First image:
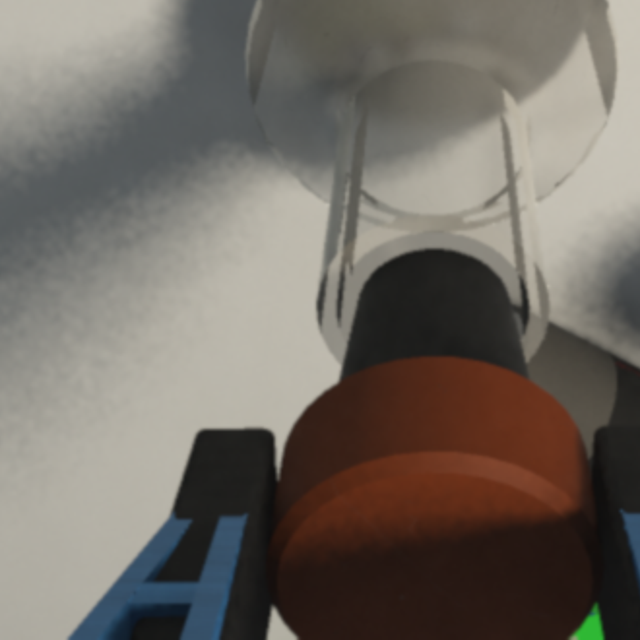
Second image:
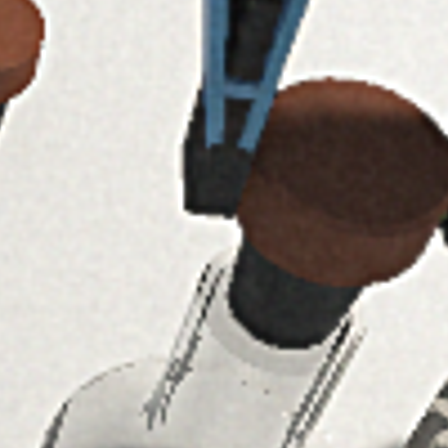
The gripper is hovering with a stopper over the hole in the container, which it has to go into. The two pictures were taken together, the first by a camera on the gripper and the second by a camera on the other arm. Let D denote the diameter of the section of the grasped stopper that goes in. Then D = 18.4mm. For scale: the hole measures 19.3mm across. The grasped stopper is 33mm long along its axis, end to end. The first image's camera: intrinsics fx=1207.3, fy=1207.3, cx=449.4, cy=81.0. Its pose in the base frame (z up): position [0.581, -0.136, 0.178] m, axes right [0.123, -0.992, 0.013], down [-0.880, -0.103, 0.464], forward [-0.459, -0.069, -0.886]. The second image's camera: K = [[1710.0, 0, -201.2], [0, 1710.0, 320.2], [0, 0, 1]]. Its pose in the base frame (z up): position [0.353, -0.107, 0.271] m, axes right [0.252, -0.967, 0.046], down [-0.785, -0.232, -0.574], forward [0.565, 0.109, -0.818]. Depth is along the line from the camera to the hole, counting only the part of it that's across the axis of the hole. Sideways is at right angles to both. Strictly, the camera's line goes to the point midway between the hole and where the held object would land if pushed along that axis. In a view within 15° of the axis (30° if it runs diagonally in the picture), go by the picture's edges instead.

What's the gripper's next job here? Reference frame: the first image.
It's lined up and straight, so push it straight in.
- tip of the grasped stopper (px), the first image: [434, 311]
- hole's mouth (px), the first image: [433, 311]
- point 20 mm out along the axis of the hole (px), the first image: [433, 461]
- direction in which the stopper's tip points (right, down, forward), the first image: [-0.01, -0.47, 0.88]
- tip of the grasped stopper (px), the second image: [282, 303]
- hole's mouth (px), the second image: [281, 305]
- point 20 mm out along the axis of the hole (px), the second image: [324, 215]
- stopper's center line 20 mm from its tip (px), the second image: [325, 213]
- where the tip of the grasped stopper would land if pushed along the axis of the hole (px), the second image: [282, 304]
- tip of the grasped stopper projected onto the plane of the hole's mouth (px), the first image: [434, 310]
